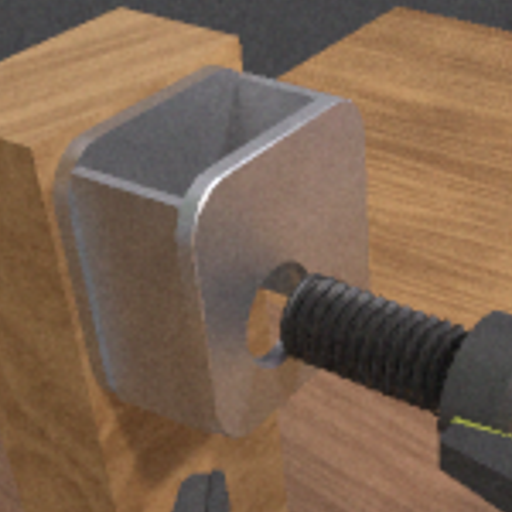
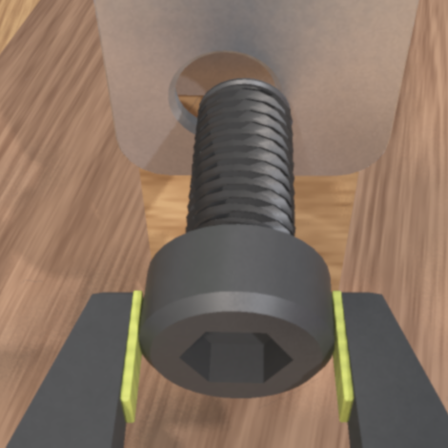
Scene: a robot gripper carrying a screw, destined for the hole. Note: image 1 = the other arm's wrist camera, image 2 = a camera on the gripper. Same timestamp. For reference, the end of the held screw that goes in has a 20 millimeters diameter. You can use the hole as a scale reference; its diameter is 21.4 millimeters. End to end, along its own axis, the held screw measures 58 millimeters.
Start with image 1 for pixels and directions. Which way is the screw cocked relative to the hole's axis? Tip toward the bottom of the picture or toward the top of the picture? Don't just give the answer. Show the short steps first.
Tip at [304, 314]
50 mm back along its center line: [504, 393]
If it were straight, that would be at [508, 383]
The difference has a component of 9.8 px toward the bottom of the picture
At about 4.9 px/mm, that's 9.8 / 4.9 = 2.0 mm
Its rear end leans asin(2.0 / 50) = 2° that way, so its tip points toward the top of the picture
=> up
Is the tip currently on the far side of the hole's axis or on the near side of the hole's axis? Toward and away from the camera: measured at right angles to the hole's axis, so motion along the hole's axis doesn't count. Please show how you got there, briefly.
Image 1: tip at [304, 314], hole at [280, 315]
Image 2: tip at [244, 113], hole at [225, 99]
Let g be the gap along the axis, d the offset away from image 1's camera, and s the offset downward in image 1
s ≈ -1.8 mm
In image 1 it looks 4.8 mm out along the axis: 0.86 g + 0.52 d = 4.8
In image 2 it looks 4.0 mm across the axis (right is positive): 0.79 d - 0.61 s = 4.0
Solving: g = 3.4 mm, d = 3.7 mm
=> far side
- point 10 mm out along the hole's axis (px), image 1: [319, 328]
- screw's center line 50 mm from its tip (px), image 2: [237, 316]
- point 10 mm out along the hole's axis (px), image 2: [224, 130]
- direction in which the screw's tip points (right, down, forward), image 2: [0.02, -0.76, 0.65]
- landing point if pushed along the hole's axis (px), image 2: [244, 102]
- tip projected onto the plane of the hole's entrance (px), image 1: [291, 310]
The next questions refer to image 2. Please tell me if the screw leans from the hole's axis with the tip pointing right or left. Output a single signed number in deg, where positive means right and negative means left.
2
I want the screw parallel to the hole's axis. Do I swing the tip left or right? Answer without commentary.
left
